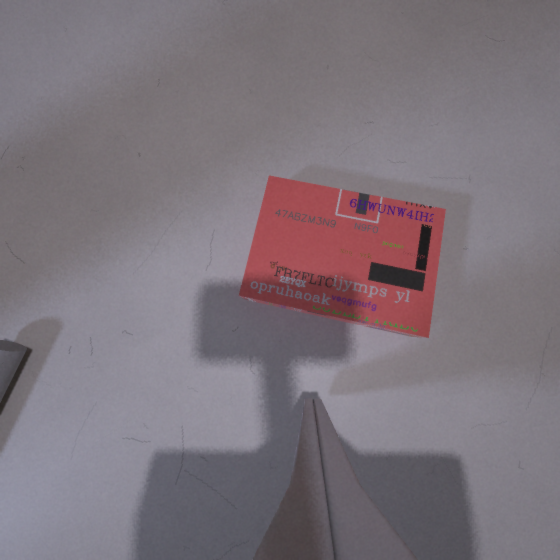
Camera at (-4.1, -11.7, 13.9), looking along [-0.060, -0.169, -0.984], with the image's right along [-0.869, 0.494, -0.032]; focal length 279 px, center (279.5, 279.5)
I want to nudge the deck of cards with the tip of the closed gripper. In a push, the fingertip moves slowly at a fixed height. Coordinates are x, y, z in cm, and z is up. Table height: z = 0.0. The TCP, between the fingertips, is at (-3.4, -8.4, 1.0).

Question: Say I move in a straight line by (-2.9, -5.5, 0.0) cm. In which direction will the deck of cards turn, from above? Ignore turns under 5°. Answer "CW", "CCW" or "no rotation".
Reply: CW

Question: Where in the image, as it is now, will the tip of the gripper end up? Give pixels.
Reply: (306, 266)

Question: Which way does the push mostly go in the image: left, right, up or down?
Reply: up

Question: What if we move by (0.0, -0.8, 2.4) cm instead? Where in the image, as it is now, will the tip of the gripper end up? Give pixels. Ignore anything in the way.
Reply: (306, 401)

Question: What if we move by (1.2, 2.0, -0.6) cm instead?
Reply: (310, 459)

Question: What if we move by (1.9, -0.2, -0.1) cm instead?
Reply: (272, 422)

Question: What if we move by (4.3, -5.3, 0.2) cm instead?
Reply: (169, 346)
